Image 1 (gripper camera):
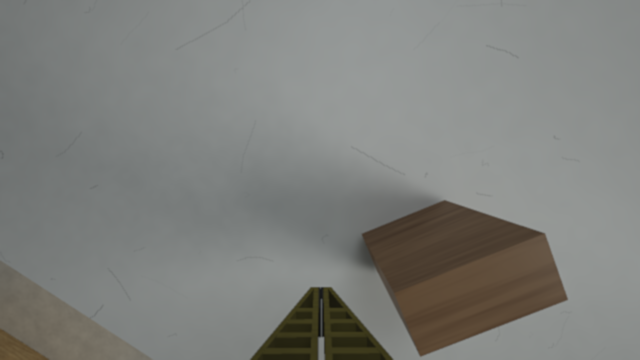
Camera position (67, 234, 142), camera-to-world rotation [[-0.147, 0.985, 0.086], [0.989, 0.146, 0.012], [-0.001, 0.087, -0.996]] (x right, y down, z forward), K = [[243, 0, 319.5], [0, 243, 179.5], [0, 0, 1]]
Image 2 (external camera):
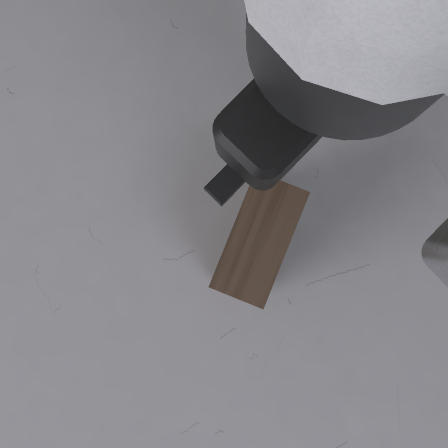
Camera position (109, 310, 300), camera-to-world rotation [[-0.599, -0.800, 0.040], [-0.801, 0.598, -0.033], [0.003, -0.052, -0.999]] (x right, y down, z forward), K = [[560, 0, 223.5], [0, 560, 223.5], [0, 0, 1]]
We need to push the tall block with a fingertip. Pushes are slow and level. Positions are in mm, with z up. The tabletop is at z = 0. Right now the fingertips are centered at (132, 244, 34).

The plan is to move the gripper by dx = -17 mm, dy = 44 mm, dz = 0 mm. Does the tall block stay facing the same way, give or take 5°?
No.

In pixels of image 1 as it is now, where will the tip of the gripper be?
(419, 279)

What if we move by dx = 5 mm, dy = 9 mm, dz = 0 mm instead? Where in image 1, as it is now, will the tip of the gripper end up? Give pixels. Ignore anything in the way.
(338, 313)
